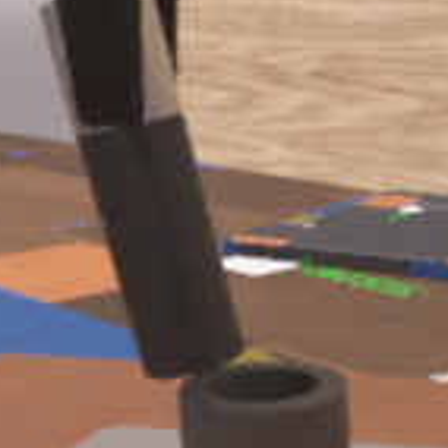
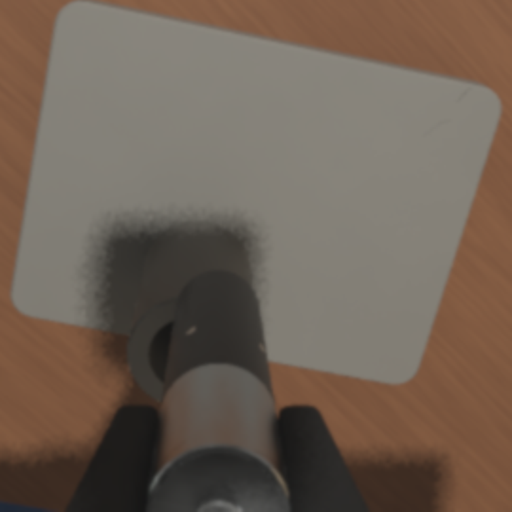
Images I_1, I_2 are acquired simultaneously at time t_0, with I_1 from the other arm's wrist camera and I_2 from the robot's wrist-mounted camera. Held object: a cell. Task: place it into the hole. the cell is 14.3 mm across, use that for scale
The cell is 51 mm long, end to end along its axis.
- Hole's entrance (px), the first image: (263, 384)
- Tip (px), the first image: (195, 362)
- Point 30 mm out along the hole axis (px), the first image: (253, 161)
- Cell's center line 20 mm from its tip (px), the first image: (157, 222)
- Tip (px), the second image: (217, 311)
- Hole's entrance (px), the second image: (191, 355)
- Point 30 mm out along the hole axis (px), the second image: (181, 504)
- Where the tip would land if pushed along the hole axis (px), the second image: (217, 305)
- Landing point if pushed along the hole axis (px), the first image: (196, 374)

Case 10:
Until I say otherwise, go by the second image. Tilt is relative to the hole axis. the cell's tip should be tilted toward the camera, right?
yes

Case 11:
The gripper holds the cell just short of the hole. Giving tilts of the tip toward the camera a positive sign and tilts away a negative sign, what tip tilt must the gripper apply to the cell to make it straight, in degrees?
+12°

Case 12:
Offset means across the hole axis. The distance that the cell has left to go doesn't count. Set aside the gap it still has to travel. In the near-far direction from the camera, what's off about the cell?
It's too near the camera.

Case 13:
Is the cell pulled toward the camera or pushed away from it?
pulled
